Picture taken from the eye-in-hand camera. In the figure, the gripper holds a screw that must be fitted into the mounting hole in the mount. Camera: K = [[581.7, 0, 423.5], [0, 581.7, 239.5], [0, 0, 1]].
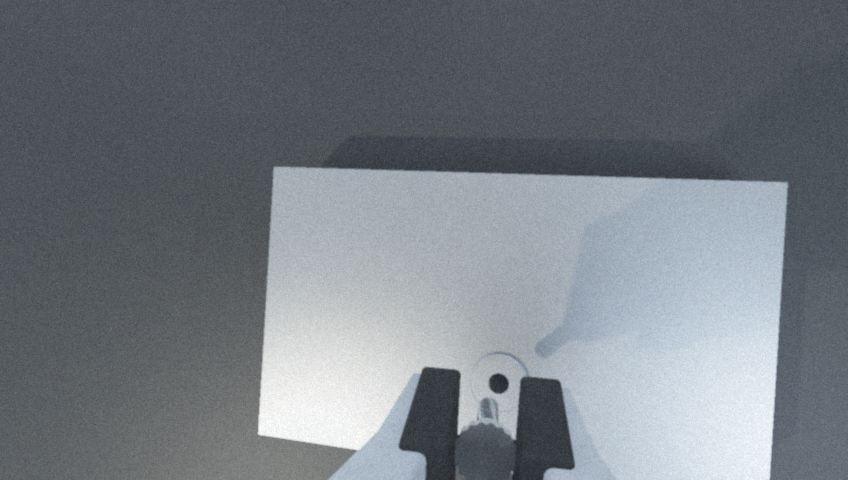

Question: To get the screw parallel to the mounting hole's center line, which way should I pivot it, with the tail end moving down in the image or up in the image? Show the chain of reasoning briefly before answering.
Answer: Tip at (488, 406)
30 mm back along its center line: (485, 451)
If it were straight, that would be at (461, 459)
The difference has a component of 9.4 px up in the image
At about 6.58 px/mm, that's 9.4 / 6.58 = 1.4 mm
Its tail end leans asin(1.4 / 30) = 3° that way, so its tip points down in the image
Answer: Down

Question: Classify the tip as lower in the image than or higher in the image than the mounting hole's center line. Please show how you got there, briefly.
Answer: Tip at (488, 406), mounting hole at (498, 383)
Gap along the axis ≈ 16.7 mm
Pushed straight in, it lands at (498, 387)
Its miss has a component of 3.5 px down in the image
Scale that way ≈ 4.34 px/mm
Offset = 3.5 / 4.34 = 0.8 mm
Answer: Lower

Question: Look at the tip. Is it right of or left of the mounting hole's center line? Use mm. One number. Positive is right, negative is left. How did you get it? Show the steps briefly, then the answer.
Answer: Tip at (488, 406), mounting hole at (498, 383)
Gap along the axis ≈ 16.7 mm
Pushed straight in, it lands at (498, 387)
Its miss has a component of 0.4 px left
Scale that way ≈ 4.34 px/mm
Offset = 0.4 / 4.34 = 0.1 mm
Answer: -0.1

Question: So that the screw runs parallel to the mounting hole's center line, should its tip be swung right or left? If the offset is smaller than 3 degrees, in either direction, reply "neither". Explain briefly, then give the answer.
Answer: Tip at (488, 406)
30 mm back along its center line: (485, 451)
If it were straight, that would be at (461, 459)
The difference has a component of 23.3 px right
At about 6.53 px/mm, that's 23.3 / 6.53 = 3.6 mm
Its tail end leans asin(3.6 / 30) = 7° that way, so its tip points left
Answer: Right
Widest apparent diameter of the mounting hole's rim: 21 px
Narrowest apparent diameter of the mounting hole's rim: 20 px
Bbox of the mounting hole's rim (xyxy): [488, 373, 509, 394]
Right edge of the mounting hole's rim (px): (509, 384)
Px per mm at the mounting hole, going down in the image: 4.3
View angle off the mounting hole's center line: 15 degrees
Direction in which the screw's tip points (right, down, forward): [0.13, 0.06, 0.99]
